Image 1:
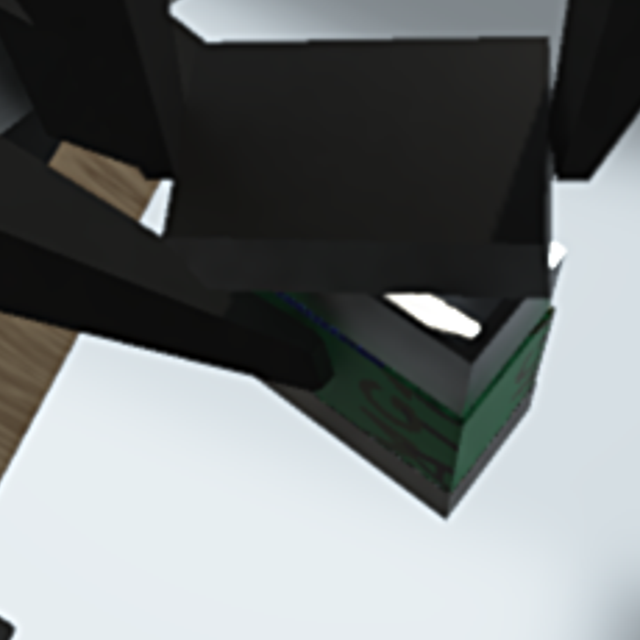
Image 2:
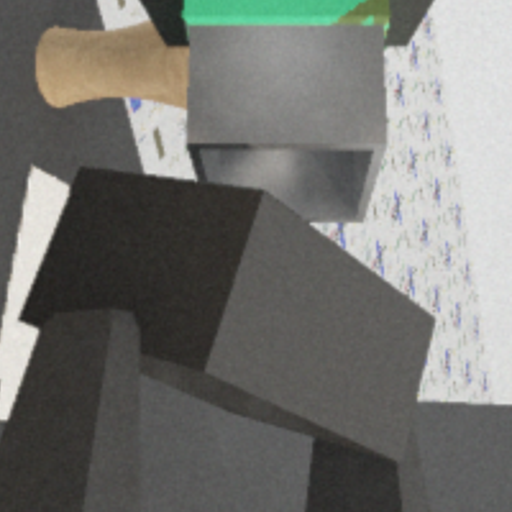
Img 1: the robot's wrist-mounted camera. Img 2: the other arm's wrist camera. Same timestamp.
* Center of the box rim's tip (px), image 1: (398, 227)
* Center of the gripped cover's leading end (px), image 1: (383, 198)
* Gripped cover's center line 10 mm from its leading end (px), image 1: (370, 166)
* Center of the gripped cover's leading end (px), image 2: (269, 245)
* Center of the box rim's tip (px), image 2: (286, 188)
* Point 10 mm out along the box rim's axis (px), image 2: (286, 268)
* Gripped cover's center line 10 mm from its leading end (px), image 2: (244, 325)
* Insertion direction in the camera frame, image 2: [0.00, -0.92, 0.40]
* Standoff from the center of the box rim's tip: 7 mm
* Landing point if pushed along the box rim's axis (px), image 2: (270, 185)
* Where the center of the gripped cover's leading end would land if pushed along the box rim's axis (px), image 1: (381, 232)

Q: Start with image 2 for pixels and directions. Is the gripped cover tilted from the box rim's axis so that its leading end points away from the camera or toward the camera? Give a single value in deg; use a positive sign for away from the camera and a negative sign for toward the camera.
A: 1.0

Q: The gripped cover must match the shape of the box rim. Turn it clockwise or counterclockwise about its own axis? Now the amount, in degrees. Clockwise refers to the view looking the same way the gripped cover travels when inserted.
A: 31.6° clockwise

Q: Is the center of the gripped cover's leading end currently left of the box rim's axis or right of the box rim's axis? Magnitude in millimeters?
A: 2 mm left

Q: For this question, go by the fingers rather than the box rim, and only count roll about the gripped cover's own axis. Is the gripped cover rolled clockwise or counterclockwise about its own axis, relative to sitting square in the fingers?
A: Clockwise

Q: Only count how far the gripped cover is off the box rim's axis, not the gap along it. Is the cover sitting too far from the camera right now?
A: No

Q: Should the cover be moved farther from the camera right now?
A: Yes

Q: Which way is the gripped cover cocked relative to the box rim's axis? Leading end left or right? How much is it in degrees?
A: 17.3° right

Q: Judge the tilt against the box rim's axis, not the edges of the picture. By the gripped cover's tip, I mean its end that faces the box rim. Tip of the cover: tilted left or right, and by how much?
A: Right by 17.3°
